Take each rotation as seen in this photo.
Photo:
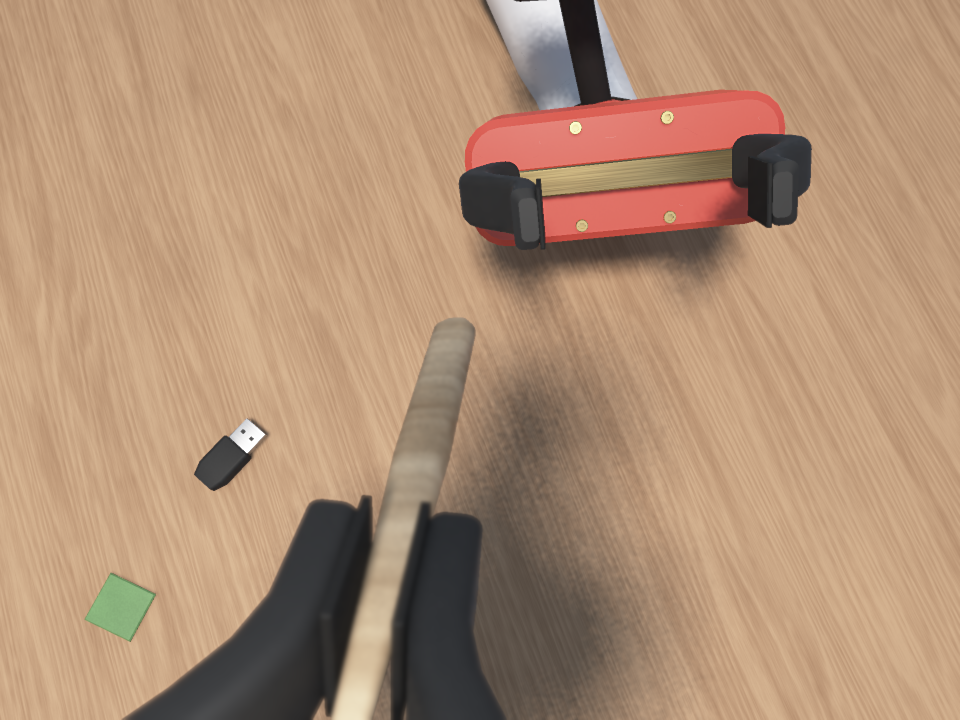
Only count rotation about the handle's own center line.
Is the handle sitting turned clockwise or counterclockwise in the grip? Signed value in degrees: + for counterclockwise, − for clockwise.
9
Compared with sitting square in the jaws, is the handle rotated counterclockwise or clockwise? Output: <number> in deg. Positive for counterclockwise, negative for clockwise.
9
